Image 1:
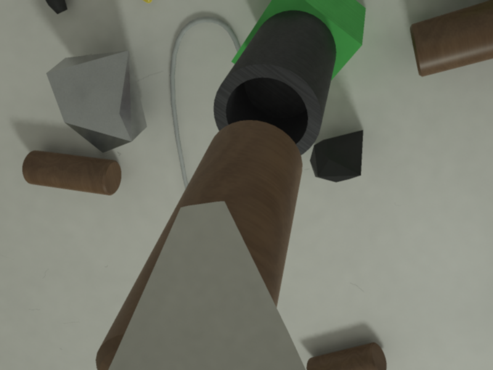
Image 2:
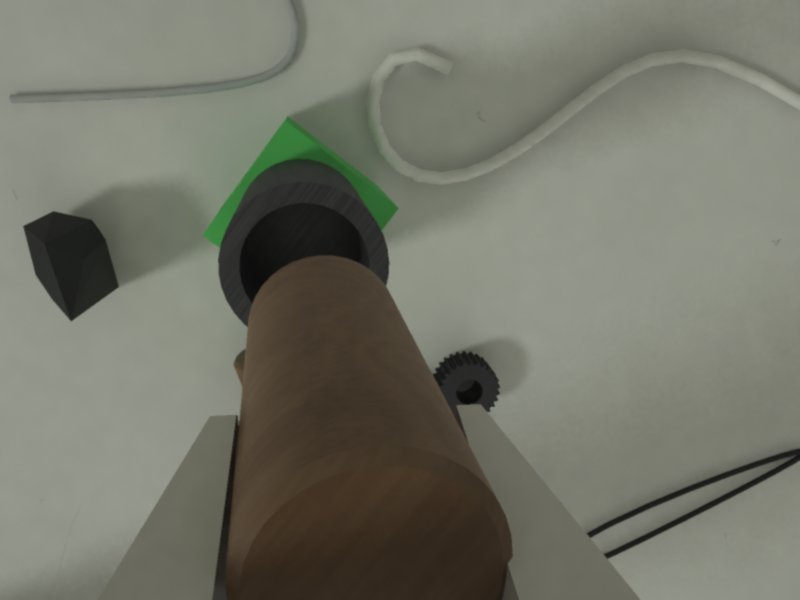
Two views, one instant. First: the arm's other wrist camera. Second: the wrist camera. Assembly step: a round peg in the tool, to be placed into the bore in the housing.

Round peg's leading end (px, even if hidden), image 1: [255, 161]
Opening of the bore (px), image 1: [266, 117]
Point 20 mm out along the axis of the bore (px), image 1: [254, 145]
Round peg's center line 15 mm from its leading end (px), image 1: [245, 189]
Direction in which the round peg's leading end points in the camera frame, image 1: [0.20, -0.57, 0.80]
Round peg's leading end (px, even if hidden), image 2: [323, 325]
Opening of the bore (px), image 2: [305, 267]
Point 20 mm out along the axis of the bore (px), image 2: [306, 288]
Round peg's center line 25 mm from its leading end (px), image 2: [334, 376]
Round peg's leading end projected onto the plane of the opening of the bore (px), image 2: [318, 282]
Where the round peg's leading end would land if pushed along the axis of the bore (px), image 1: [275, 110]

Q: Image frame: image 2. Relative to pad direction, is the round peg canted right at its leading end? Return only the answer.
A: No

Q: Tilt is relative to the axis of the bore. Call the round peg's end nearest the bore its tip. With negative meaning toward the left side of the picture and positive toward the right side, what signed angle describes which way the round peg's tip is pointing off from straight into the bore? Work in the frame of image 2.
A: -2°

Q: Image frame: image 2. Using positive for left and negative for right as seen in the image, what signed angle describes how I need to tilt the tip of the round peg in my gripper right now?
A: -2°

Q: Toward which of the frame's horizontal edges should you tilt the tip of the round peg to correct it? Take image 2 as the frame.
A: Toward the bottom edge

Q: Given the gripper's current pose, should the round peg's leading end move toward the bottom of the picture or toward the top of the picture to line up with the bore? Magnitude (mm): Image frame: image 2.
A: 3.9 mm up

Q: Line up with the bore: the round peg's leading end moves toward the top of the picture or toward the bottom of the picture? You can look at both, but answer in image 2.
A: Up

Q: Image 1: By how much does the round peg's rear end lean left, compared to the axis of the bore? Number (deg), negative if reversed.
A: -1

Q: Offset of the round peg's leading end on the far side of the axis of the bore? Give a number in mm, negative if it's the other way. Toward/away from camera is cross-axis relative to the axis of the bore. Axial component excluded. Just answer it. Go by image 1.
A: -4.3
